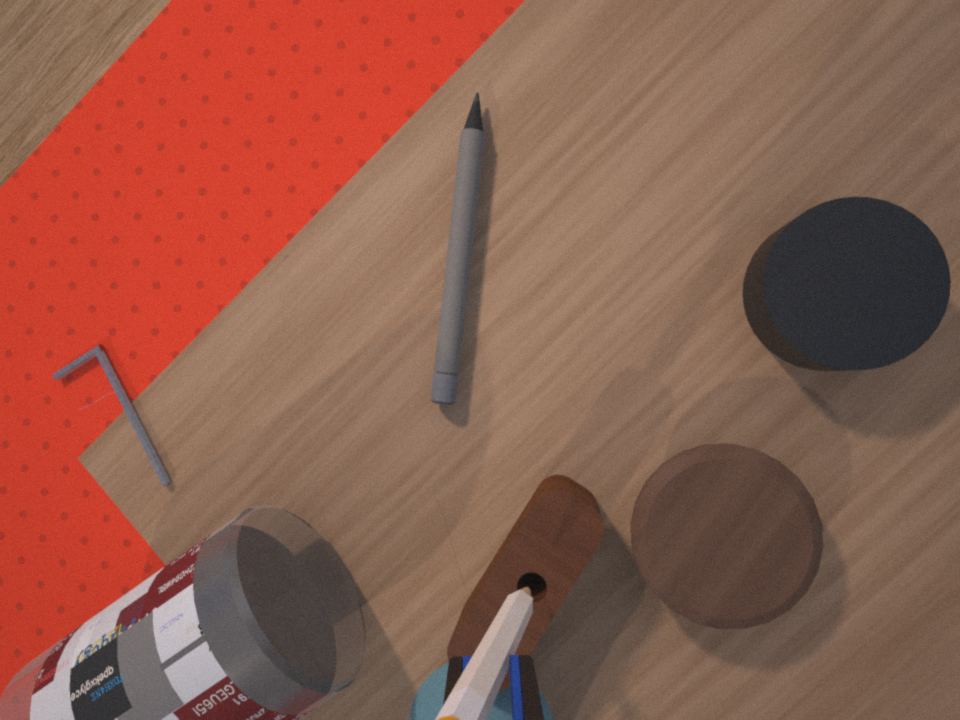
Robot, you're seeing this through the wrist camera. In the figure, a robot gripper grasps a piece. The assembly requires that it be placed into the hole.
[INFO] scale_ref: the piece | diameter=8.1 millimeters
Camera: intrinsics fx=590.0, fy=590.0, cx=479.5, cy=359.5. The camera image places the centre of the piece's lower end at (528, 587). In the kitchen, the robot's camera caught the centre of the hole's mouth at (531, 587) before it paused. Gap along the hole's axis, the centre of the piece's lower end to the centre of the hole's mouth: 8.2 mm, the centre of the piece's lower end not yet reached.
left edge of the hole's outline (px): (516, 585)
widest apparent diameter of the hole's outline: 31 px
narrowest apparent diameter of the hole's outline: 29 px
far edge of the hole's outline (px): (529, 602)
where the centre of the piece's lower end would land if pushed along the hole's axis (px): (529, 578)
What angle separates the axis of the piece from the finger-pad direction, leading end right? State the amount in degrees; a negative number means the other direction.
14
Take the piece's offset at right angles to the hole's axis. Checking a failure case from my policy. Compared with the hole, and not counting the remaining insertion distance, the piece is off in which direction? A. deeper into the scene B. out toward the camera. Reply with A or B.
B
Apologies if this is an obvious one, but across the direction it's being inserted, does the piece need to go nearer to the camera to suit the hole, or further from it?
further
